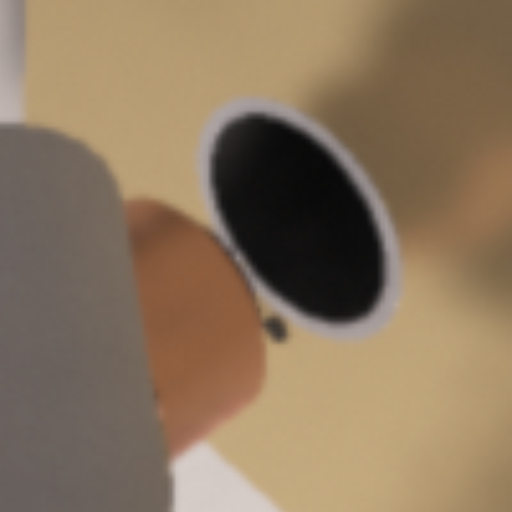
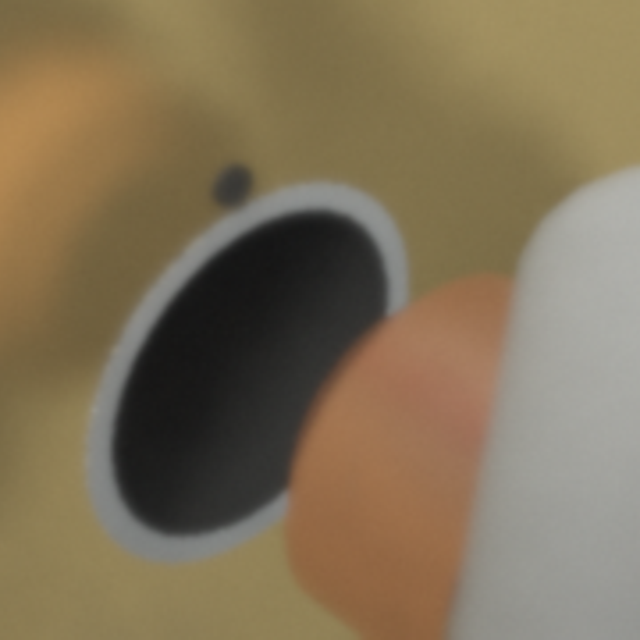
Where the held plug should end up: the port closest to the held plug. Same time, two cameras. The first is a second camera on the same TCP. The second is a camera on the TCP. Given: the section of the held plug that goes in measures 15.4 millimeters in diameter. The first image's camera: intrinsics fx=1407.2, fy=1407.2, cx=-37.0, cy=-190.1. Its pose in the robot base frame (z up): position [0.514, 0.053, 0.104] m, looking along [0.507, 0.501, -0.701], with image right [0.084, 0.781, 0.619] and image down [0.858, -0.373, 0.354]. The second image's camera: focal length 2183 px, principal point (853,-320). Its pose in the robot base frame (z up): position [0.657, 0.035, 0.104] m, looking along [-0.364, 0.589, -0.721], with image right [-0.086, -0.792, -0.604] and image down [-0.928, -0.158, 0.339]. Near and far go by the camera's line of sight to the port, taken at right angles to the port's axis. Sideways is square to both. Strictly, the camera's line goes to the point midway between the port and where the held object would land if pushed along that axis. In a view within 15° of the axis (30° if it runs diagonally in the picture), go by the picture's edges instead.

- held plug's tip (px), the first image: (202,288)

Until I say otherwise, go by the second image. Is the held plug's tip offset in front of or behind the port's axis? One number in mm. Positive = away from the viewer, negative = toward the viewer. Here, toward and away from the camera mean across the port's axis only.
-1

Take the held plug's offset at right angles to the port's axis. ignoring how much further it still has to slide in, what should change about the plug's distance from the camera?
make it farther
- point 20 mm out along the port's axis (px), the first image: (88,355)
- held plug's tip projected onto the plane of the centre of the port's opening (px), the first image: (284,233)
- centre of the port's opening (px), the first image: (293,218)
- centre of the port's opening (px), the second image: (257,371)

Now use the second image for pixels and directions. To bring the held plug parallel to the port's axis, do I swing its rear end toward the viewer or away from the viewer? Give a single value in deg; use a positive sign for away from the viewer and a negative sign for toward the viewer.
-1
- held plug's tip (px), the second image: (388,415)

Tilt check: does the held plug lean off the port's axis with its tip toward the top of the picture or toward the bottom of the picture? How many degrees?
up, 1°
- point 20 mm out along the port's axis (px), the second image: (567,577)
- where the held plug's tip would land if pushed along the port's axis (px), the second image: (262,334)
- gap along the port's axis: 9 mm
